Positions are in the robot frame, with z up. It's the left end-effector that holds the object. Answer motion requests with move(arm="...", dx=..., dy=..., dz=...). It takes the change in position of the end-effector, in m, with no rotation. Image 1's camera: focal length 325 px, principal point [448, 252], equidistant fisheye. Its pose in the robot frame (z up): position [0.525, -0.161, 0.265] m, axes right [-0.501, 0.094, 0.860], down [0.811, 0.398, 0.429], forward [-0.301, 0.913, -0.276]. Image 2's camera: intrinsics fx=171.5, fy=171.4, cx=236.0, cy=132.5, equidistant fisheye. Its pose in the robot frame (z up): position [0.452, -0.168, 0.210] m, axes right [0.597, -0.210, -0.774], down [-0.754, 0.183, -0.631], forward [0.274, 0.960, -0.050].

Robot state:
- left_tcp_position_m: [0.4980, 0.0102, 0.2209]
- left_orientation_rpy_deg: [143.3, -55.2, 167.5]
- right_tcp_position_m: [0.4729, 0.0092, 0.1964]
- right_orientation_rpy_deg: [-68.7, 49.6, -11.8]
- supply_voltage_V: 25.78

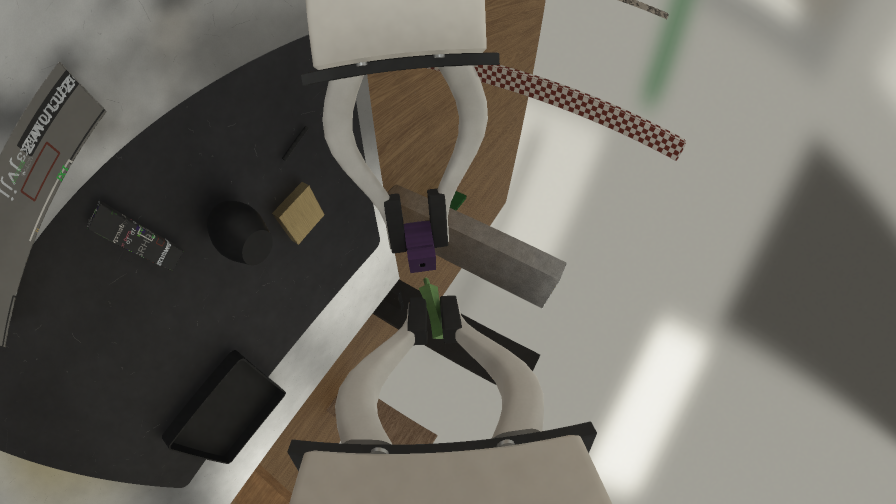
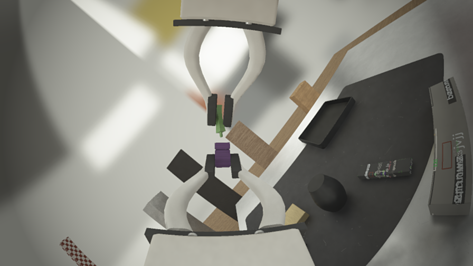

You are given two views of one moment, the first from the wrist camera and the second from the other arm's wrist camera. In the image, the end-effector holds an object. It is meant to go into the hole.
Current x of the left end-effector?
0.4980
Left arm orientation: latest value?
[143.3, -55.2, 167.5]
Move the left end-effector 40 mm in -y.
move(arm="left", dx=0.0000, dy=-0.0400, dz=0.0000)
